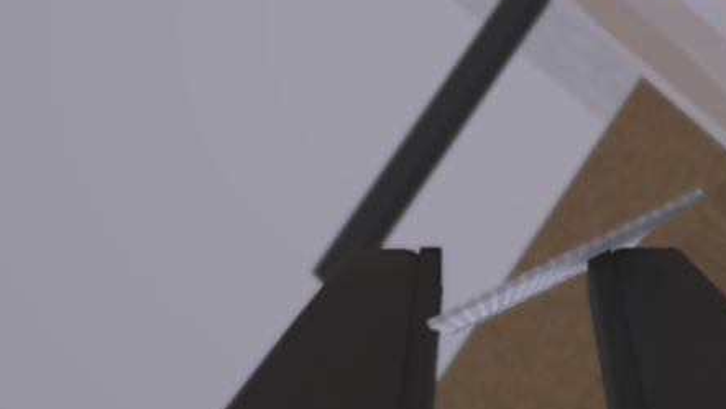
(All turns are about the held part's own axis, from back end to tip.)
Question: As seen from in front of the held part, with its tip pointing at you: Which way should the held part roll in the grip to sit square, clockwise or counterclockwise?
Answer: counterclockwise
